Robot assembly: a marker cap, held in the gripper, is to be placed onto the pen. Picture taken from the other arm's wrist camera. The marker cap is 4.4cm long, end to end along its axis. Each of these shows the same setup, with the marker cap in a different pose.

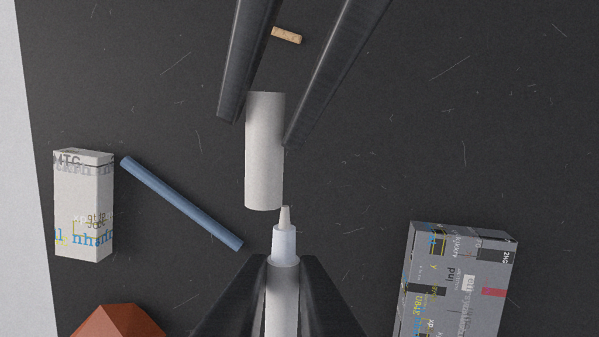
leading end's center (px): (263, 205)

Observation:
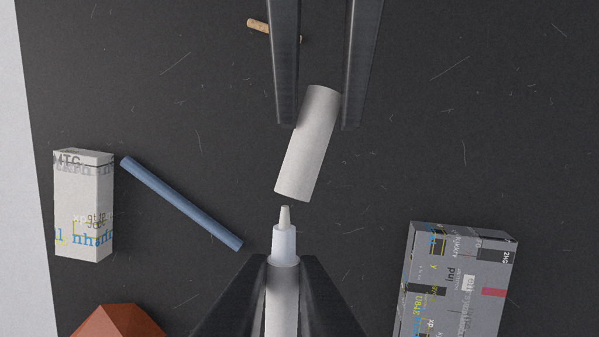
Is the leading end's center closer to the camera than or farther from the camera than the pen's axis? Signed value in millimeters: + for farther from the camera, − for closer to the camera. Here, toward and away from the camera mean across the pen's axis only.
0.3
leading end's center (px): (291, 196)

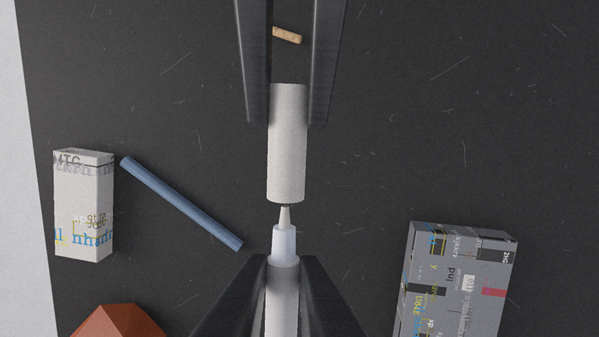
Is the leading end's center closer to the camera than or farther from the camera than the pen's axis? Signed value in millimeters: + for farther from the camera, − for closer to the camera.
0.0
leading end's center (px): (285, 198)

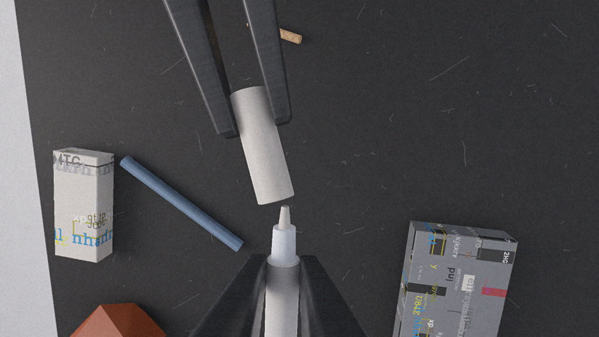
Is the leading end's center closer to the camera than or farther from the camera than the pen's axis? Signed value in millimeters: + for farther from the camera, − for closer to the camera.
0.4
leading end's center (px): (276, 199)

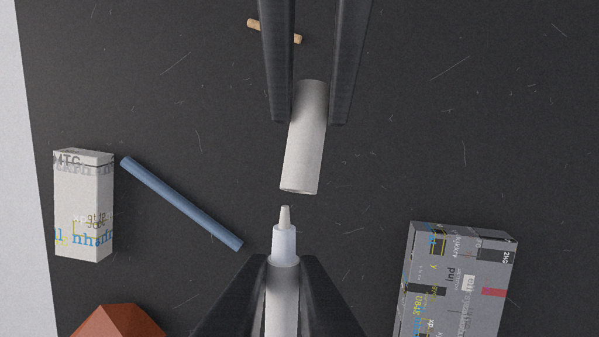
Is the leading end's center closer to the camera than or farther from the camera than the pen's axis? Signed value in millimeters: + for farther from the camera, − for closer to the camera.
-0.1
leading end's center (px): (298, 191)
